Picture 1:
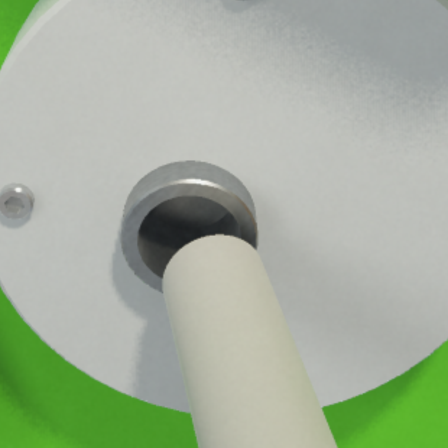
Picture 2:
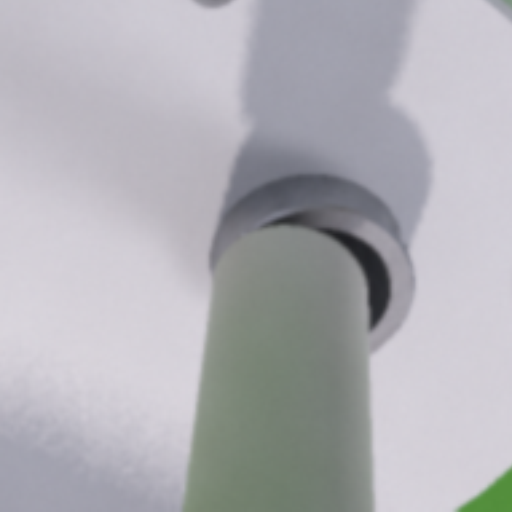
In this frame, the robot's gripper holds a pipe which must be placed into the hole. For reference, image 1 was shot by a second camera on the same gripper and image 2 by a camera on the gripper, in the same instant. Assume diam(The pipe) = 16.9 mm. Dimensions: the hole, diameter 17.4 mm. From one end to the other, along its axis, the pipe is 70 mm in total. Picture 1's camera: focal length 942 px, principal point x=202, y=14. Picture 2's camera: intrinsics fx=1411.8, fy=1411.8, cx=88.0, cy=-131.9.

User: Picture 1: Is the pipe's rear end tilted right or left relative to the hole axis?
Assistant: right
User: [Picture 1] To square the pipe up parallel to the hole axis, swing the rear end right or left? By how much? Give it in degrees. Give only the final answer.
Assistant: left, 10°
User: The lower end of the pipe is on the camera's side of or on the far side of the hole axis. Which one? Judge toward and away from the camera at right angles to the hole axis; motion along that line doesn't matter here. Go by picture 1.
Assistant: far side
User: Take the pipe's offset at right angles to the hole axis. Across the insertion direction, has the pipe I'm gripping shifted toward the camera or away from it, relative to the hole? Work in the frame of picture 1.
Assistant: It has shifted away from the camera.
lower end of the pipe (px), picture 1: x=213, y=279
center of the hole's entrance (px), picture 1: x=189, y=241
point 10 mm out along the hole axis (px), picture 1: x=189, y=277
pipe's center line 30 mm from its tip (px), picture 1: x=256, y=414
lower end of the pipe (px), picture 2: x=289, y=291
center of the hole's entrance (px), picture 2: x=315, y=292
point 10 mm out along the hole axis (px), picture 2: x=330, y=350
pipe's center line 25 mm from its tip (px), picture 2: x=281, y=454
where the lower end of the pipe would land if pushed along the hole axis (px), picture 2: x=282, y=263
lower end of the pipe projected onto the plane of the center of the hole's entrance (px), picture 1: x=212, y=261
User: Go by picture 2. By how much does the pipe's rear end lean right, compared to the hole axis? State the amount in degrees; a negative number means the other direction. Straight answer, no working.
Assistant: -9
